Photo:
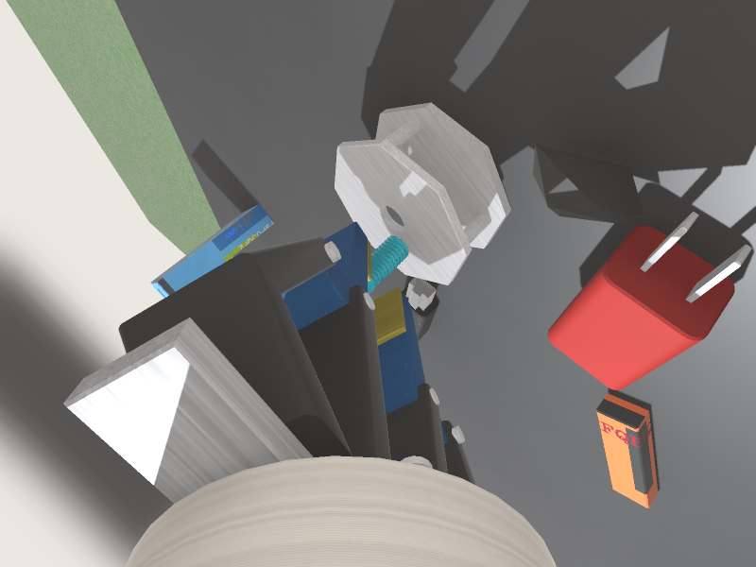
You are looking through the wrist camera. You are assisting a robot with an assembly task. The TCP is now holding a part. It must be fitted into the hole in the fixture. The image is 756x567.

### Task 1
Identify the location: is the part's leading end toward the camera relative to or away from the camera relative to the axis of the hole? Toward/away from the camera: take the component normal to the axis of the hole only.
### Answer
Away

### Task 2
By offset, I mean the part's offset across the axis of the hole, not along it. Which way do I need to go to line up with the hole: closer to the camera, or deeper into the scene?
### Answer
Closer to the camera.

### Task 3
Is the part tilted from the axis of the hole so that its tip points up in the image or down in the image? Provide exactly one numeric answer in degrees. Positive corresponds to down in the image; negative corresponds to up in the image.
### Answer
-0.6
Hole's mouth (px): (391, 218)
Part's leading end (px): (399, 245)
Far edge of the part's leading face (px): (394, 249)
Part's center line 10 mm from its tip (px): (380, 263)
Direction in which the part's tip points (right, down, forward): [0.66, -0.64, 0.38]
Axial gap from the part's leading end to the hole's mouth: 3.2 mm
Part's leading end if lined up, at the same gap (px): (385, 224)
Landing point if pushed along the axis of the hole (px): (404, 240)
